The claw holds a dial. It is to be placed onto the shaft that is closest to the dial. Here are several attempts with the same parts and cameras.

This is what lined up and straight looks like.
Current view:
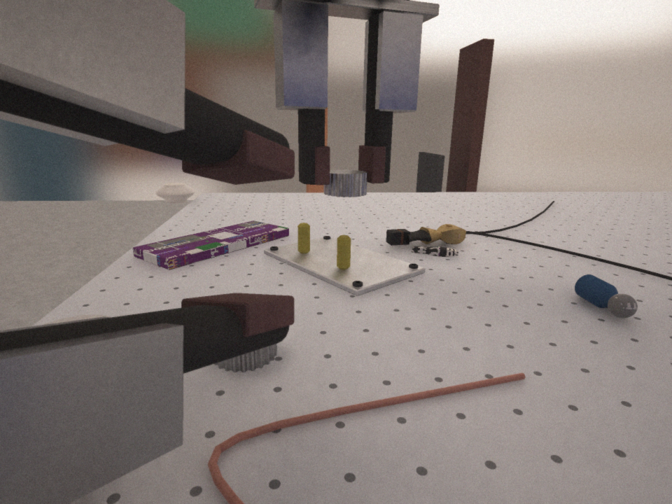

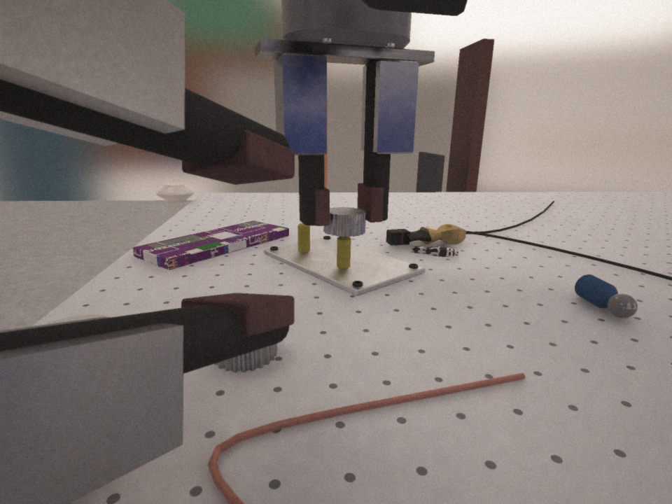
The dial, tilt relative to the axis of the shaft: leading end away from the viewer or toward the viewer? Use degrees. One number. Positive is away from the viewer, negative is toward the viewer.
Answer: 0
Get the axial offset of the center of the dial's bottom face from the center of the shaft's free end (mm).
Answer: 3

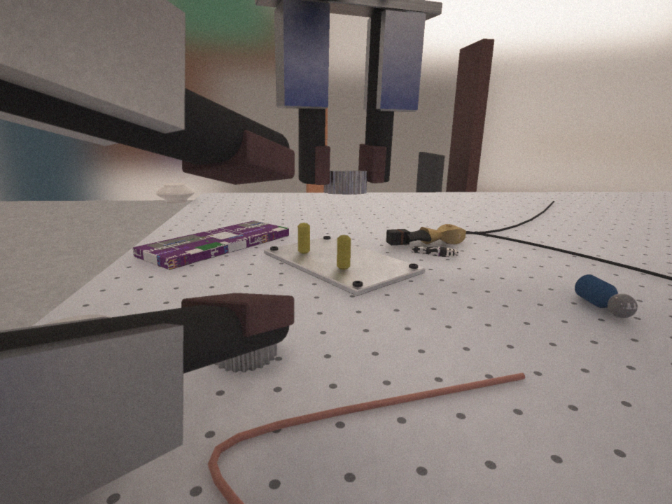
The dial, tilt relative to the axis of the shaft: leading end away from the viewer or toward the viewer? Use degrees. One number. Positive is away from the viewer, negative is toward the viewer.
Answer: -4
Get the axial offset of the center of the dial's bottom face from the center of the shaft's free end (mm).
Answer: 27

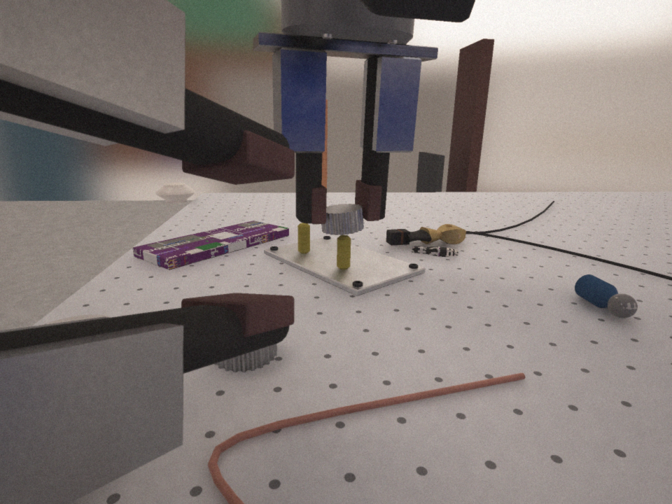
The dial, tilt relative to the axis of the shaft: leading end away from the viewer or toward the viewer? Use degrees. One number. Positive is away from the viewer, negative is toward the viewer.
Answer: 2
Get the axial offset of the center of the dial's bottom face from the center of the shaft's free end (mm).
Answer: 5

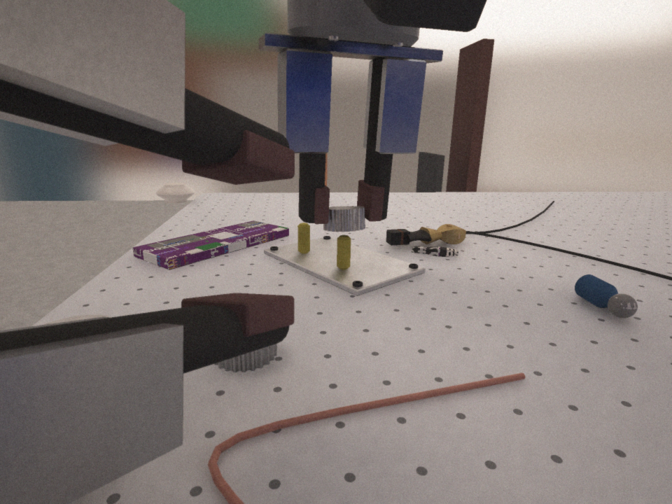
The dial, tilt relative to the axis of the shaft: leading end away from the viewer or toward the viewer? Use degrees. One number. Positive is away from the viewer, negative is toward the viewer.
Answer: -6
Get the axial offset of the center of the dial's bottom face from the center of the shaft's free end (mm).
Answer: 5

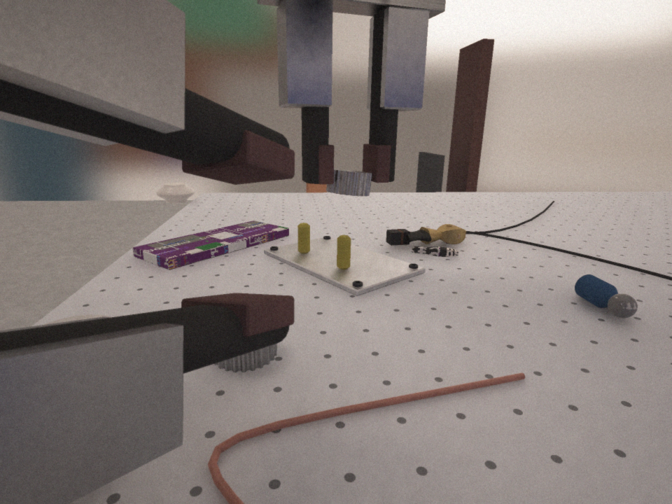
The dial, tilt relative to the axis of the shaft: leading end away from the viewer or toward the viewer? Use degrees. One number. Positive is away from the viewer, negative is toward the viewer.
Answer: -3
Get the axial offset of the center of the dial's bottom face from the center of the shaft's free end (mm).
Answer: 28

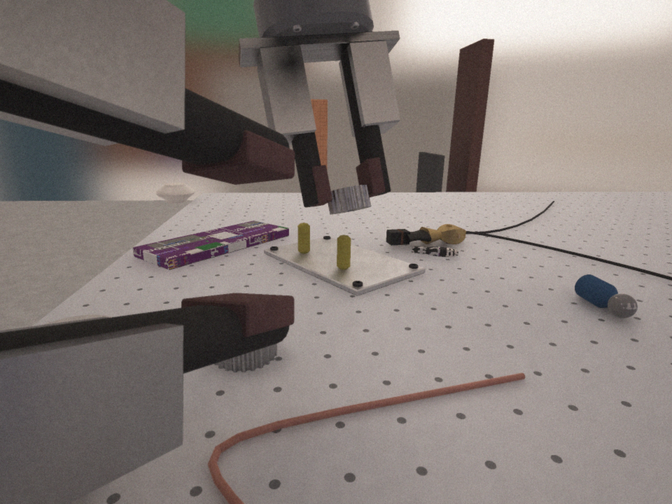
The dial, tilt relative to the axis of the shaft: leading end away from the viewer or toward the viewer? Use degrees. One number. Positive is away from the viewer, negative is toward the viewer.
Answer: -15
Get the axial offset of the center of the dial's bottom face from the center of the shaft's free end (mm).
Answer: 16

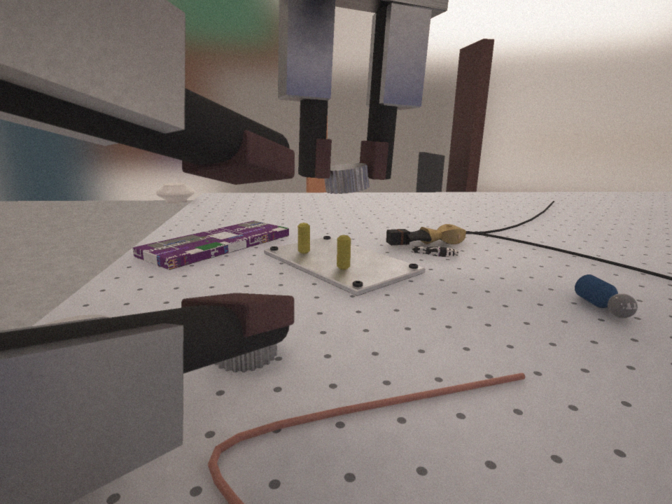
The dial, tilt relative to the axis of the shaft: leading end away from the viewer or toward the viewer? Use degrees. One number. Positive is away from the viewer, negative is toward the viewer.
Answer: 3
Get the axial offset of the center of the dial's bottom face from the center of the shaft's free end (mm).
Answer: 30
